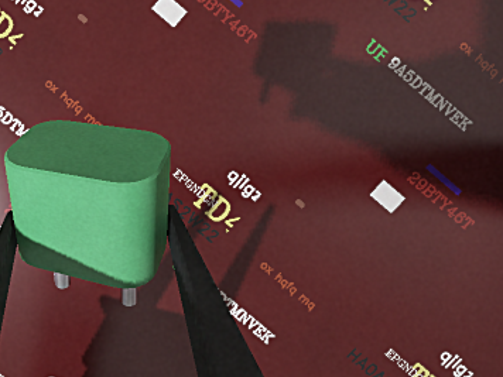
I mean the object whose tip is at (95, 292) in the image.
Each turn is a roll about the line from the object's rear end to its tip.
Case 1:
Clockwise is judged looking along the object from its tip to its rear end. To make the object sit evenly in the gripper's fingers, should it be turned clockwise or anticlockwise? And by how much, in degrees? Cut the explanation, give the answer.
21.5° clockwise
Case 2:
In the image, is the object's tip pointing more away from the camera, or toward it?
away
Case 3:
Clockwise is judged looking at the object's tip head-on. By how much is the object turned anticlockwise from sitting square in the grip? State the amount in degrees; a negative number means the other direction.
21.5
